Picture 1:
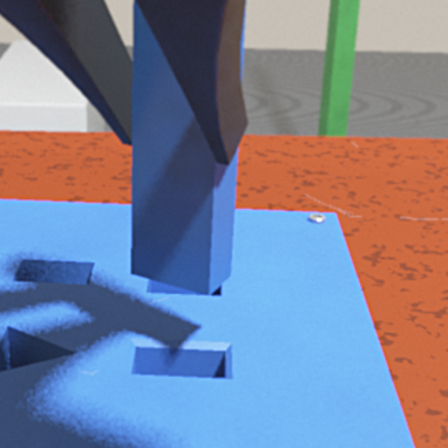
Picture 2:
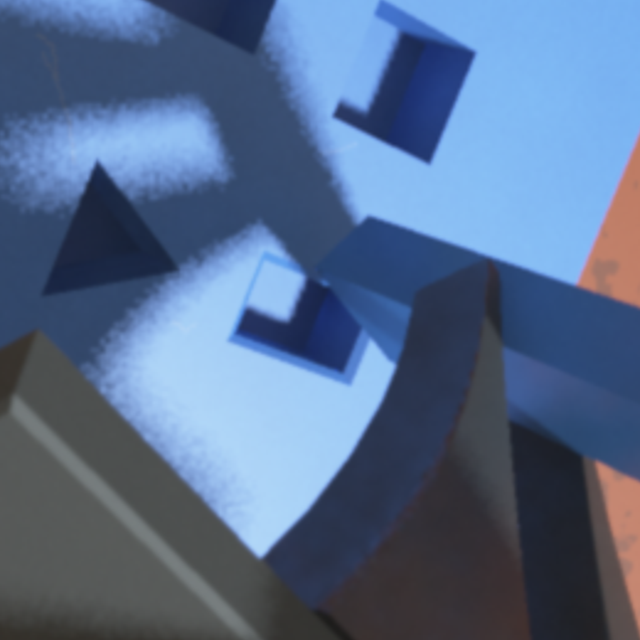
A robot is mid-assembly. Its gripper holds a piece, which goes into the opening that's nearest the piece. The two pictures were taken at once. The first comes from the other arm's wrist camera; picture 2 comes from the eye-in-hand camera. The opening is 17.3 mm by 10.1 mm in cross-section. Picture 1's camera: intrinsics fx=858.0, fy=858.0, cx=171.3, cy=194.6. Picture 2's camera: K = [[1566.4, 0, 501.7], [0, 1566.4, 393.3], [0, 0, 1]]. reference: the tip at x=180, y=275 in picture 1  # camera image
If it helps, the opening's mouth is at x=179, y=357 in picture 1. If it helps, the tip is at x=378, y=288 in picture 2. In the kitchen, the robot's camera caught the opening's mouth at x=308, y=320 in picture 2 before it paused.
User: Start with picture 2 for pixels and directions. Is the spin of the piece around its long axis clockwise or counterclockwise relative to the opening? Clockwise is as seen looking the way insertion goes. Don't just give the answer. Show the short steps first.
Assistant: Across its tip, its midline runs from x=352, y=315 to x=404, y=262
Matched to the opening, that would run from x=364, y=324 to x=393, y=253
So it's rolled about 26° clockwise
Answer: clockwise
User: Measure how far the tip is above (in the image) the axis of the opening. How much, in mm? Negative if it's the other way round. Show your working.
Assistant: Tip at x=378, y=288, opening at x=308, y=320
Gap along the axis ≈ 13.5 mm
Pushed straight in, it lands at x=327, y=267
Its miss has a component of 55.8 px up in the image
Scale that way ≈ 7.76 px/mm
Offset = 55.8 / 7.76 = 7.2 mm
Answer: 7.2
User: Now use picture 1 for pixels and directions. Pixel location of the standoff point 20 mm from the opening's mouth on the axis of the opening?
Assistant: x=182, y=260
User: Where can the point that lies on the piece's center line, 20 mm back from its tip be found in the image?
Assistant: x=184, y=175
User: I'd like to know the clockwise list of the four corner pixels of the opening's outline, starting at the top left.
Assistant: x=135, y=341, x=225, y=345, x=226, y=375, x=130, y=370
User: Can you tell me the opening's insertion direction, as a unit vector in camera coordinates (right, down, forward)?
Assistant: [-0.03, 0.93, 0.37]
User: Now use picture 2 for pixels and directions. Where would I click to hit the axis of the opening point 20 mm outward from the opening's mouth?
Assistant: x=385, y=357
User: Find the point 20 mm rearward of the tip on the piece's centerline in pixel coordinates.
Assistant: x=465, y=325
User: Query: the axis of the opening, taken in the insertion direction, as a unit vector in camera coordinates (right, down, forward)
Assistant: [-0.55, -0.26, 0.79]
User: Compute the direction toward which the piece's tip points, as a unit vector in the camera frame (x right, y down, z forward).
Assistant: [-0.55, -0.26, 0.79]
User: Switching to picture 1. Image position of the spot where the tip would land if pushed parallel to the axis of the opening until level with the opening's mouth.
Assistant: x=178, y=337
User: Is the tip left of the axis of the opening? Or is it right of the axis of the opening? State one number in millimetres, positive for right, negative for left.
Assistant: -0.3
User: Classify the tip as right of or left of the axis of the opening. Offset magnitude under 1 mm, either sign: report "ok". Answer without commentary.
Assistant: ok
